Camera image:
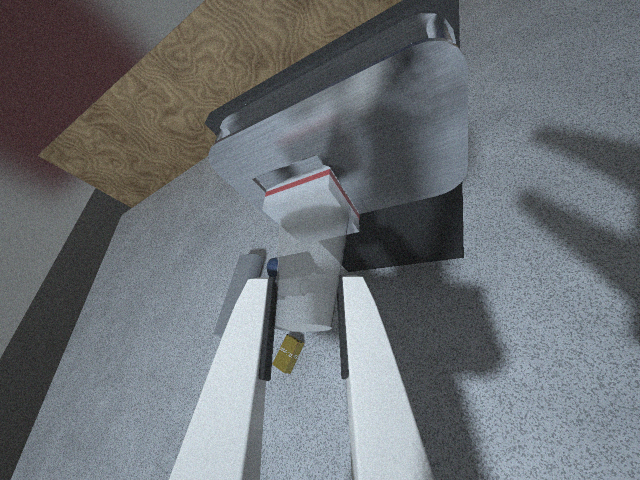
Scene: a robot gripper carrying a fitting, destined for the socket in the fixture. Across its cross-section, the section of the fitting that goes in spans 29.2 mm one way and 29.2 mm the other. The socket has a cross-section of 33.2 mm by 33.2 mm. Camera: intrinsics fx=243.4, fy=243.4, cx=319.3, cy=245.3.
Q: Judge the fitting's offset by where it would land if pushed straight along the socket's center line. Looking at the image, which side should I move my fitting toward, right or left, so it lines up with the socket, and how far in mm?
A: Left, 6 mm

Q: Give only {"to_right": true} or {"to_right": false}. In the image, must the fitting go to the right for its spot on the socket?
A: {"to_right": false}

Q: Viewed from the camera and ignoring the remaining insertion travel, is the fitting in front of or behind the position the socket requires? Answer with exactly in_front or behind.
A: in_front

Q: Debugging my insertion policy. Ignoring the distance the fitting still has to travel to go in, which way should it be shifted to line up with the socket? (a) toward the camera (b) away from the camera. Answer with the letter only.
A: b

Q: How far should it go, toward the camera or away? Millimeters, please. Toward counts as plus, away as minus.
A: -11 mm

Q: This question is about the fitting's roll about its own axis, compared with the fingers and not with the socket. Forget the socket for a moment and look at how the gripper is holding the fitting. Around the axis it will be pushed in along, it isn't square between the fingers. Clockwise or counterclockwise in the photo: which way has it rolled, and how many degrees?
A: counterclockwise, 28 degrees
